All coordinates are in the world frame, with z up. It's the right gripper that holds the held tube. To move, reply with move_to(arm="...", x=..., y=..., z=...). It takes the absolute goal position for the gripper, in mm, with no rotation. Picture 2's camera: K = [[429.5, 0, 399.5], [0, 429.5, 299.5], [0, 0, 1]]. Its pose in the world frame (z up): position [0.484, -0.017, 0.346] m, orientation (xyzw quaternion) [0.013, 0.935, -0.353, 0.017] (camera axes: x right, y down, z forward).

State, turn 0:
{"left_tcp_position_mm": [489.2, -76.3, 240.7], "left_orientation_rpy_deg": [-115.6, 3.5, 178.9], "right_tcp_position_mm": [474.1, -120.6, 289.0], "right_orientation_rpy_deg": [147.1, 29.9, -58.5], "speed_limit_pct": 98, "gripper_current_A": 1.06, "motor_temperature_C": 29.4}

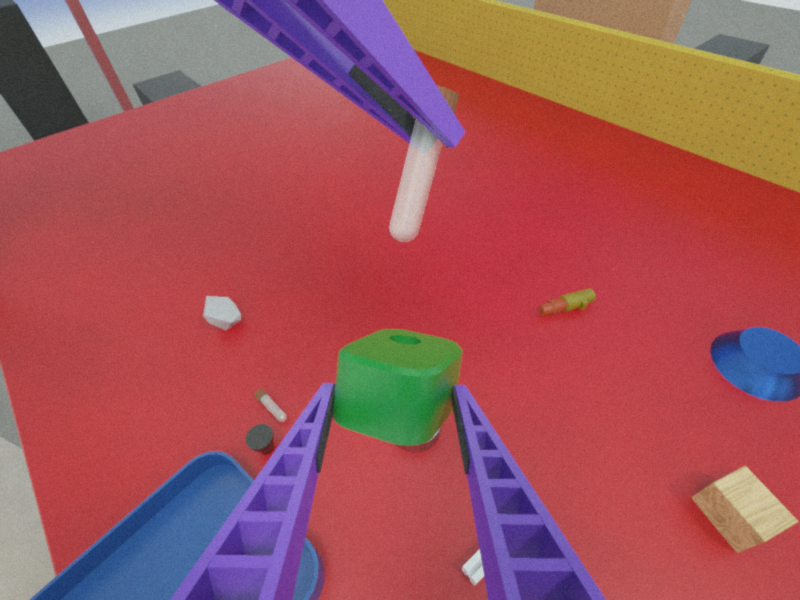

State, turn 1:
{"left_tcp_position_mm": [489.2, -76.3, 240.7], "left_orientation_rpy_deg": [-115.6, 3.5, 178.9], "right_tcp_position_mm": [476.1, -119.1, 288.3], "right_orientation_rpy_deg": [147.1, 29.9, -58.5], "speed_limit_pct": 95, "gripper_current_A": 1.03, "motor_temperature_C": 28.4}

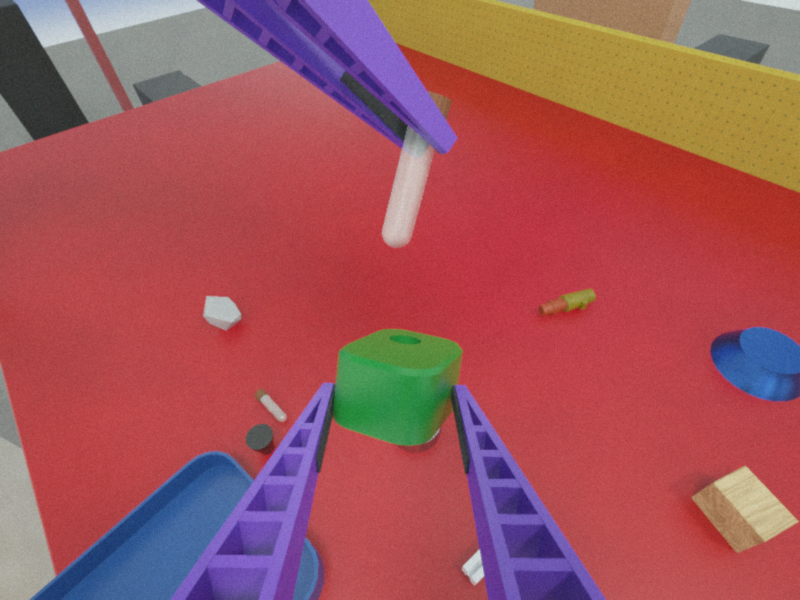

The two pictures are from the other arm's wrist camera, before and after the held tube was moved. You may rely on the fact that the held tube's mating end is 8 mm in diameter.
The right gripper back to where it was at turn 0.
move_to(arm="right", x=474.1, y=-120.6, z=289.0)
